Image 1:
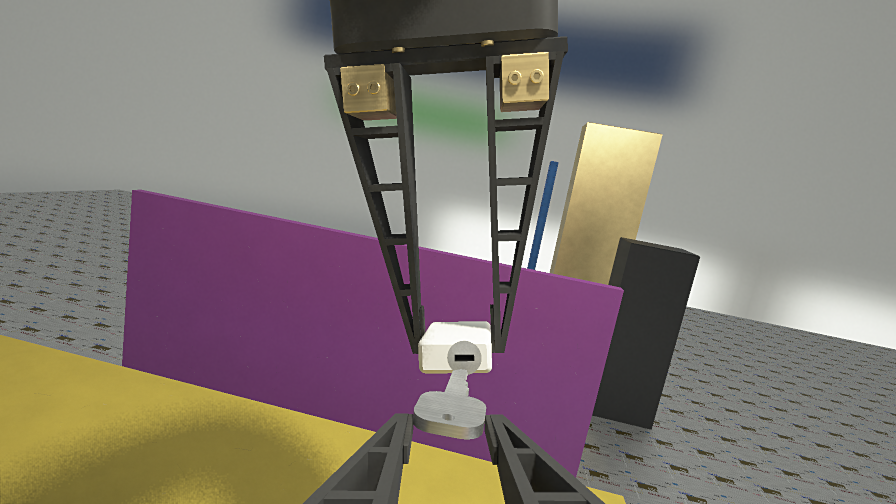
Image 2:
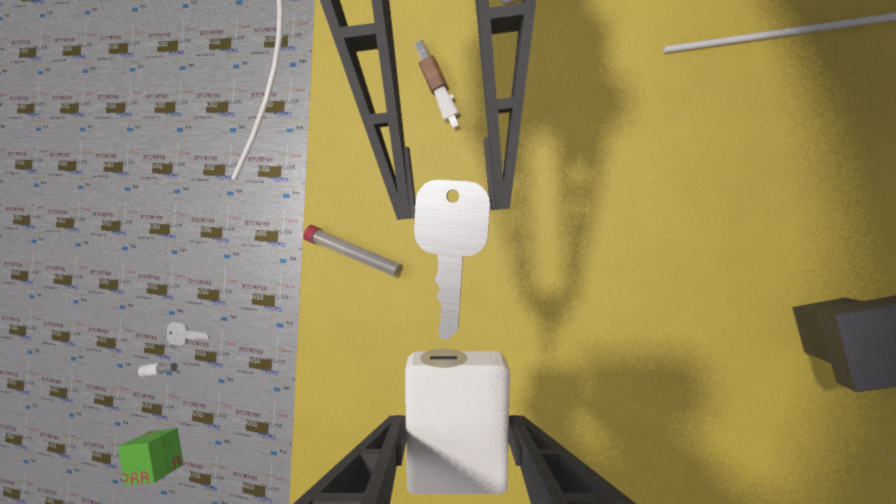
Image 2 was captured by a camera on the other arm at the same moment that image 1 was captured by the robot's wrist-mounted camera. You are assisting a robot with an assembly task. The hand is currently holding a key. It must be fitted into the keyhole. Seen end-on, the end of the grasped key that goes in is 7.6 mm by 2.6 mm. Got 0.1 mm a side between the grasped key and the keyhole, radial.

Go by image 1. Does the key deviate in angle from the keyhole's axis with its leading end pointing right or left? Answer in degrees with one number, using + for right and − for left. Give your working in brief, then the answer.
Leading end at (463, 372)
30 mm back along its center line: (452, 405)
If it were straight, that would be at (458, 401)
The difference has a component of 4.6 px left
At about 3.15 px/mm, that's 4.6 / 3.15 = 1.5 mm
Its back end leans asin(1.5 / 30) = 3° that way, so its leading end points right
Answer: 3

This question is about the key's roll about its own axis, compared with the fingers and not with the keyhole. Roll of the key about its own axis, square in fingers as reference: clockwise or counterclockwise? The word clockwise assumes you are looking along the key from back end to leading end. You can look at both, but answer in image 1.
Clockwise

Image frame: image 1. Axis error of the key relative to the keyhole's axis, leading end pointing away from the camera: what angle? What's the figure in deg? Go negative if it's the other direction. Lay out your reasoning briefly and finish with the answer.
Leading end at (463, 372)
30 mm back along its center line: (452, 405)
If it were straight, that would be at (458, 401)
The difference has a component of 5.5 px farther from the camera
At about 3.11 px/mm, that's 5.5 / 3.11 = 1.8 mm
Its back end leans asin(1.8 / 30) = 3° that way, so its leading end points closer to the camera
Answer: -3

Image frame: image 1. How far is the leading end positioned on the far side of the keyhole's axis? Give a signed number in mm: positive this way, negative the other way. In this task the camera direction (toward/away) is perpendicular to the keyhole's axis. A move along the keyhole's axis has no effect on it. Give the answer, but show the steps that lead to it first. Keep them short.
Image 1: leading end at (463, 372), keyhole at (464, 357)
Image 2: leading end at (444, 337), keyhole at (443, 357)
Let g be the gap along the axis, d the offset away from image 1's camera, and s the offset to the right in image 1
s ≈ 0.7 mm
In image 1 it looks 5.6 mm out along the axis: 0.27 g + 0.96 d - 0.01 s = 5.6
In image 2 it looks 5.8 mm out along the axis: 0.92 g + 0.38 d + 0.09 s = 5.8
Solving: g = 4.3 mm, d = 4.6 mm
Answer: 4.6
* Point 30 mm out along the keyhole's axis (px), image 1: (459, 382)
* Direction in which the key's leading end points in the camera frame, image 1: [0.15, -0.06, 0.99]
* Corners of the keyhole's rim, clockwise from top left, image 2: (430, 355), (457, 355), (457, 359), (430, 359)
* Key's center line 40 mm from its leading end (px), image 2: (453, 203)
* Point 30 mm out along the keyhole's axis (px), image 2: (443, 255)
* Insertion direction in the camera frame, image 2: [0.00, 0.99, 0.15]
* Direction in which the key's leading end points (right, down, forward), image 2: [-0.06, 0.99, 0.10]
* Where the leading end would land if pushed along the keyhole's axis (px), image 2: (444, 351)
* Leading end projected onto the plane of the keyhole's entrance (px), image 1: (463, 369)
